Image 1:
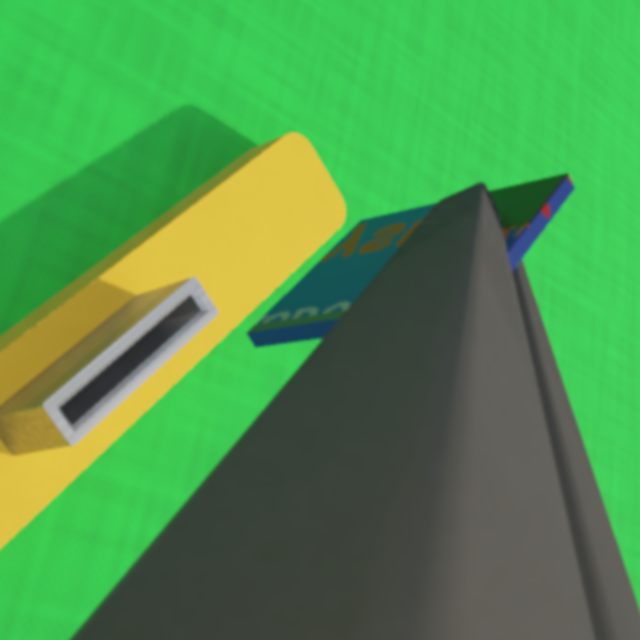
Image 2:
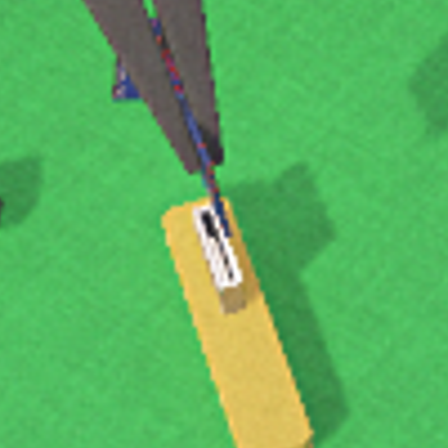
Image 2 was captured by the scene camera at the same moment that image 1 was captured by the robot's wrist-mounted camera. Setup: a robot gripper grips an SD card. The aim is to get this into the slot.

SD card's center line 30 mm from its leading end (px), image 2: x=196, y=136
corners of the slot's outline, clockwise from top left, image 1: x=61, y=407, x=193, y=293, x=204, y=309, x=74, y=425
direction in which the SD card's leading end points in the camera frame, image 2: [0.04, 0.60, 0.80]
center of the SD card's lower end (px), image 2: x=215, y=205
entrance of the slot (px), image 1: x=138, y=354
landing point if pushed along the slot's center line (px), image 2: x=226, y=264
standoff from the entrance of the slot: 27.8 mm
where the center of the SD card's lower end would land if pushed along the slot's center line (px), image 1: x=171, y=319
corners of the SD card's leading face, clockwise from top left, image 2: x=199, y=173, x=206, y=170, x=232, y=237, x=225, y=240
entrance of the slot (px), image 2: x=216, y=245
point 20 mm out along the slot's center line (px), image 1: x=235, y=329
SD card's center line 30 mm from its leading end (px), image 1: x=512, y=241
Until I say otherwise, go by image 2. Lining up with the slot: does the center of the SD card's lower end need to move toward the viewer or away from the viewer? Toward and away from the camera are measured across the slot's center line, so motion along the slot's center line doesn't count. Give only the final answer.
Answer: away
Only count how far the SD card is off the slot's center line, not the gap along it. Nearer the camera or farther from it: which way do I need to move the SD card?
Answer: Farther from it.
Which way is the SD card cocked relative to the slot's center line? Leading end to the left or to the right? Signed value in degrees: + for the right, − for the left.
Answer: 4
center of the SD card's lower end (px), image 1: x=310, y=279
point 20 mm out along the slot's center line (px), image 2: x=209, y=202
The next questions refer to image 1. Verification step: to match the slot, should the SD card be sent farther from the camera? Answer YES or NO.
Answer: NO
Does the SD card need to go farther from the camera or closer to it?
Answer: Closer to the camera, by 6.3 mm.
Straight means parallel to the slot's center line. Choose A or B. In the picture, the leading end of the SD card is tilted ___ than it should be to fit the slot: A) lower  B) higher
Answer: B
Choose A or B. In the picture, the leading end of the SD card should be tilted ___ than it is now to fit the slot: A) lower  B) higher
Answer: A
